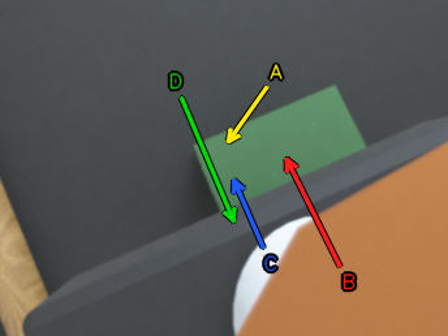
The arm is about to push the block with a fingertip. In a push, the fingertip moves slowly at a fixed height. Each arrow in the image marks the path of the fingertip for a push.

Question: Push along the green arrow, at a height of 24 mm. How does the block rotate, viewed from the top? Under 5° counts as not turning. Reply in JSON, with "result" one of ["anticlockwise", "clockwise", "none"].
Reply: {"result": "anticlockwise"}
